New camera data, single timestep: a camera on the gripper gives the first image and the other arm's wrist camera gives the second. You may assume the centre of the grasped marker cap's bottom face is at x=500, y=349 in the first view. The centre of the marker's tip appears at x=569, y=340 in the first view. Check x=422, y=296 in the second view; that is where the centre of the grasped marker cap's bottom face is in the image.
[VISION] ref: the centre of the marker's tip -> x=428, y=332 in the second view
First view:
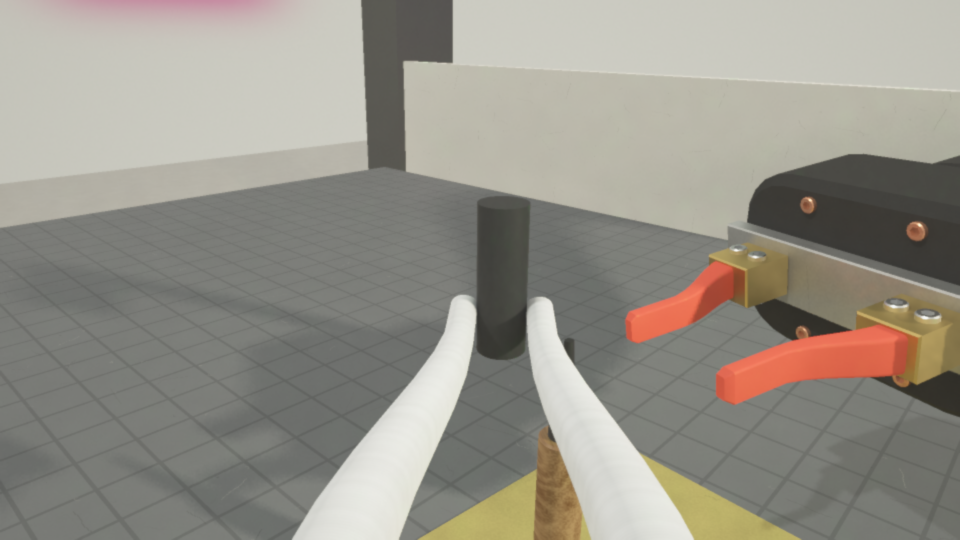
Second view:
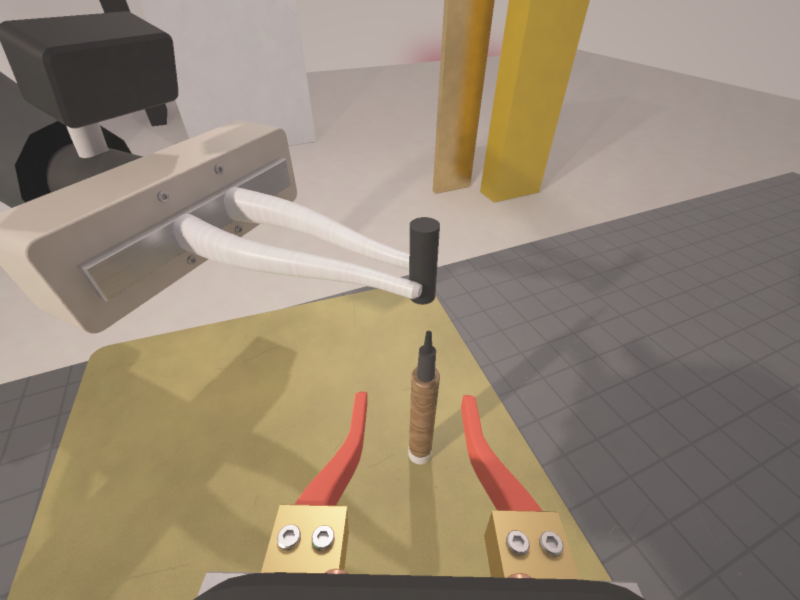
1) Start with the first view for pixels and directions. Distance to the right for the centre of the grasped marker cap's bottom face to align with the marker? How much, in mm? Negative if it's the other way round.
16

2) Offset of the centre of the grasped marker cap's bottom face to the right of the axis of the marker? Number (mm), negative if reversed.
-16

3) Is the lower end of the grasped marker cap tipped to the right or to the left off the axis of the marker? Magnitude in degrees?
Right, 0.2 degrees

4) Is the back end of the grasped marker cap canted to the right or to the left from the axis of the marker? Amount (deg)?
Left, 0.2 degrees

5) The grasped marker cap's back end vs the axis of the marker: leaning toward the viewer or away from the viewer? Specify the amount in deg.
Toward, 0.9 degrees

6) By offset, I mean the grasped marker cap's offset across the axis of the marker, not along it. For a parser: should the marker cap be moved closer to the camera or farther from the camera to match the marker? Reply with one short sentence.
It should be moved farther from the camera.

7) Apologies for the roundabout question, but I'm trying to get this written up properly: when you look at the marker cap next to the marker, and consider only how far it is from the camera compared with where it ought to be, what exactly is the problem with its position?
It's too close to the camera
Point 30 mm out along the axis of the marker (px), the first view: x=576, y=222
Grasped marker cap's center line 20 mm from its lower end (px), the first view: x=502, y=268
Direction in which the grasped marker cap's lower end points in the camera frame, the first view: [-0.01, 0.94, 0.34]
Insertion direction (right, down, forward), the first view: [-0.02, 0.94, 0.33]
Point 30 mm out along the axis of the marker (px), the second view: x=433, y=272
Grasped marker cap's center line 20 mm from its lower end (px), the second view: x=423, y=258
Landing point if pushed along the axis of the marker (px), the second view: x=421, y=300
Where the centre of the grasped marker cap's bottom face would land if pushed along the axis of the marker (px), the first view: x=500, y=357

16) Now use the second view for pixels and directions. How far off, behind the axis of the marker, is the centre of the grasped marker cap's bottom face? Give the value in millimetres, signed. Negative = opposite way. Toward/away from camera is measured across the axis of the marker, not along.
19

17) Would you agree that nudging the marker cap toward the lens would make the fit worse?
No
